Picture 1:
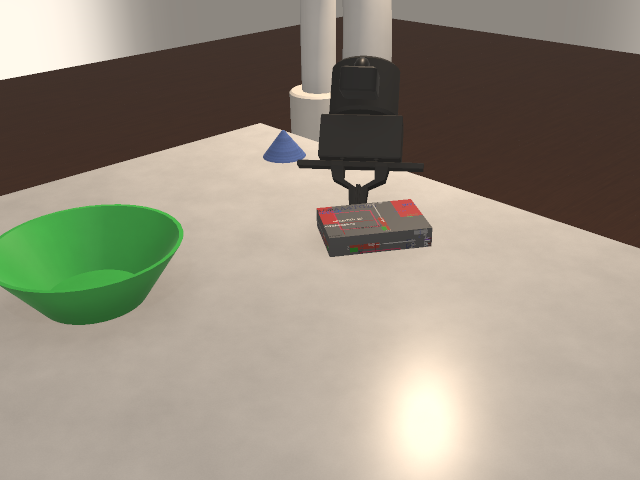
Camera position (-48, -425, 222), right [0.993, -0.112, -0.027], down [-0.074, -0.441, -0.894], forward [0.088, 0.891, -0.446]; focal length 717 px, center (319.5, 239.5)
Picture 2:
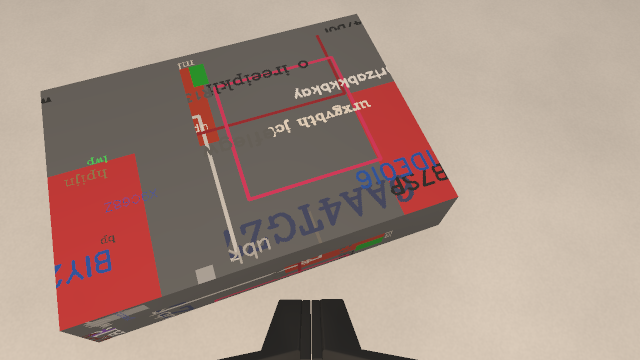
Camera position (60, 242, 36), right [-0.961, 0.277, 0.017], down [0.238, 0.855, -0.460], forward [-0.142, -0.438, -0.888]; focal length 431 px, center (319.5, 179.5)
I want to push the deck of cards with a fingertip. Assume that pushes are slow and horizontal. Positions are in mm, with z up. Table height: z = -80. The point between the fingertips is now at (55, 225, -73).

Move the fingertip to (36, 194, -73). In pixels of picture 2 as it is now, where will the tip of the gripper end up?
(346, 192)

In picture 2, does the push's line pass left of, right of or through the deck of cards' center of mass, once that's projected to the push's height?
Right of it

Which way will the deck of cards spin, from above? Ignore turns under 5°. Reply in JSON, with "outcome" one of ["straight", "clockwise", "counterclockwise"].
{"outcome": "counterclockwise"}
